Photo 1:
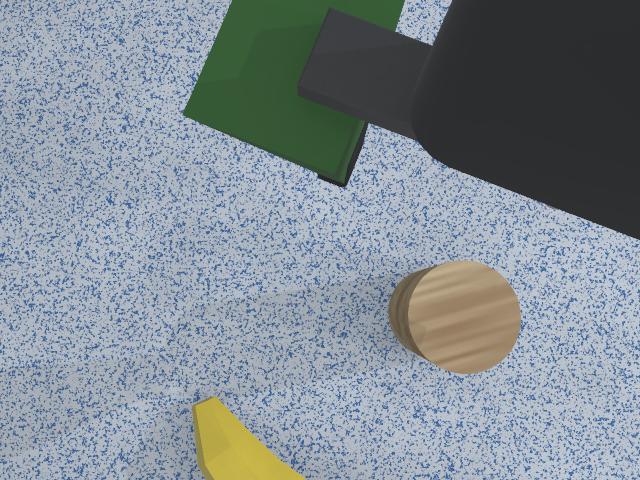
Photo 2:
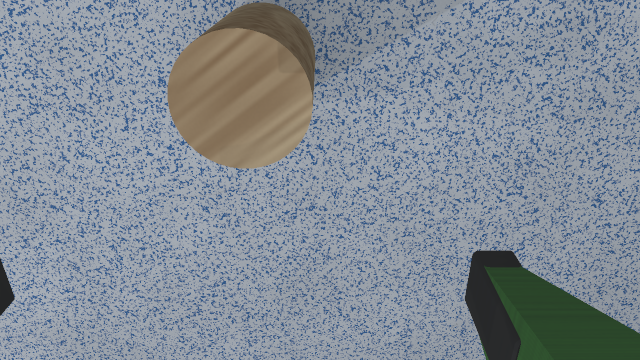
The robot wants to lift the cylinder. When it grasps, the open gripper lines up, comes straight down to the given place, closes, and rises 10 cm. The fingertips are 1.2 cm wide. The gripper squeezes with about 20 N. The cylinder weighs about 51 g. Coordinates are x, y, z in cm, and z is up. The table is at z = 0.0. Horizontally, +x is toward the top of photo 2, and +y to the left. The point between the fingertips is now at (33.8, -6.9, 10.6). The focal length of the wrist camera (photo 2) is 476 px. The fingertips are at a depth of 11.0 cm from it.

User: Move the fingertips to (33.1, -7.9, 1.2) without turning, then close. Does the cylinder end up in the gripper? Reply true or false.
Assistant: false

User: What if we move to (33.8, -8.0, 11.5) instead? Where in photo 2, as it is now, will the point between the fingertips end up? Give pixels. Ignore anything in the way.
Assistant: (281, 300)

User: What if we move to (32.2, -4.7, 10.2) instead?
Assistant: (157, 312)
